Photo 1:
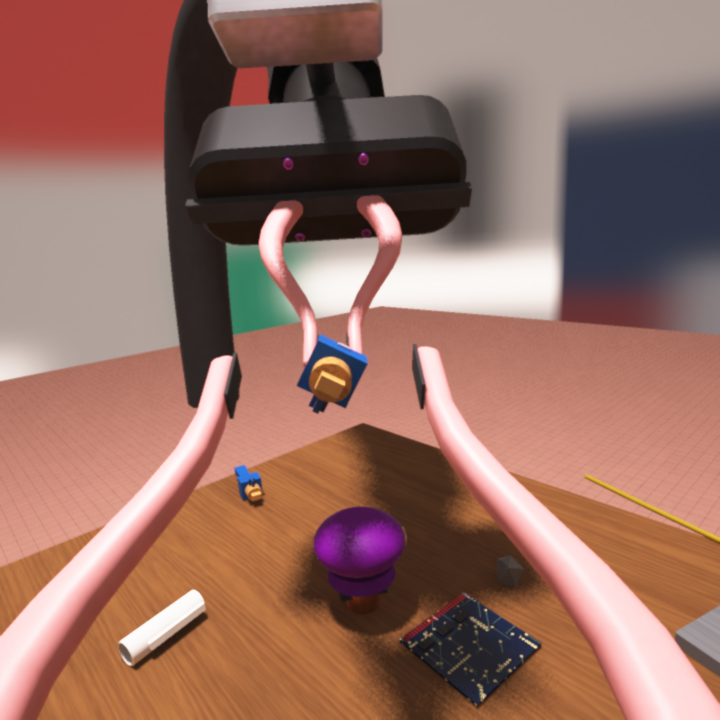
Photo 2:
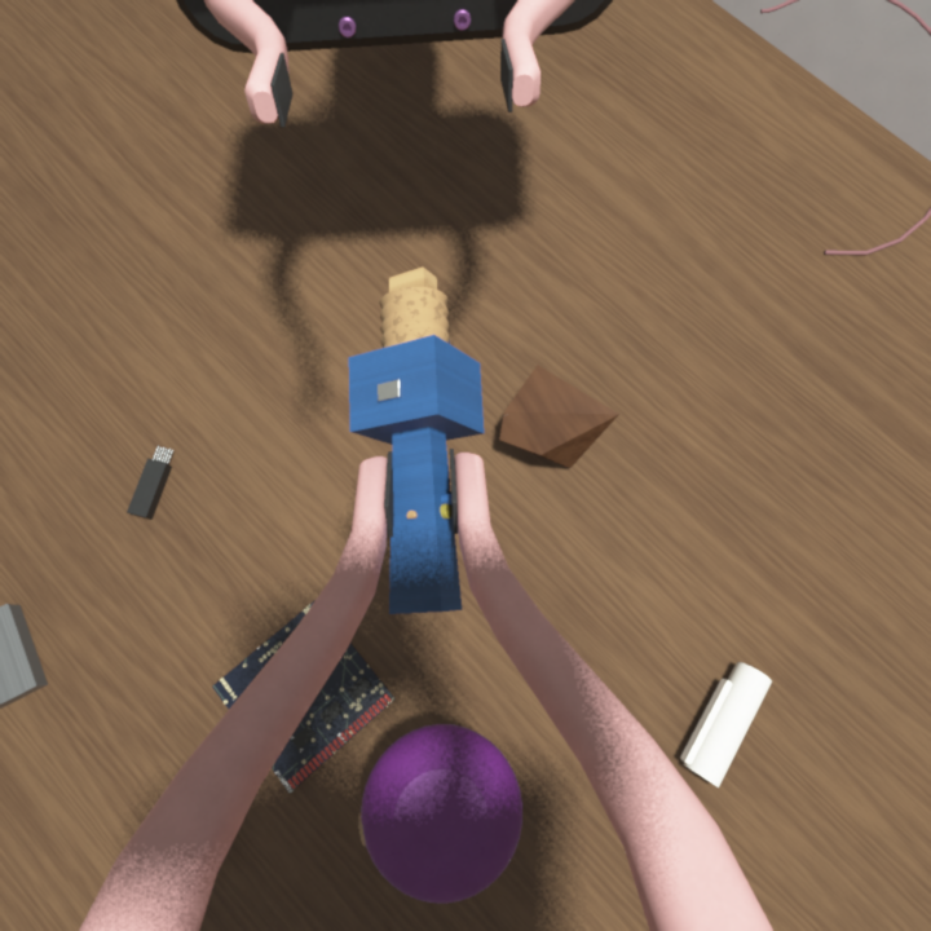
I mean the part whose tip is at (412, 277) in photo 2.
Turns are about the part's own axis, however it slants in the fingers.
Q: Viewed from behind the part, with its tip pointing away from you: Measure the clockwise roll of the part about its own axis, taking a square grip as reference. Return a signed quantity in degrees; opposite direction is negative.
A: -29.3
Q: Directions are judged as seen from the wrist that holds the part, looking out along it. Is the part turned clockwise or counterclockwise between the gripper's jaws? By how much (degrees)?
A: counterclockwise, 29.3°
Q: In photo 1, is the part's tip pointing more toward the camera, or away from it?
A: toward
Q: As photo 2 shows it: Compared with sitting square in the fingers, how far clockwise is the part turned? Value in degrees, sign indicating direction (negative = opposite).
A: -29.3
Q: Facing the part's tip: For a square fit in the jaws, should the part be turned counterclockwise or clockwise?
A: counterclockwise
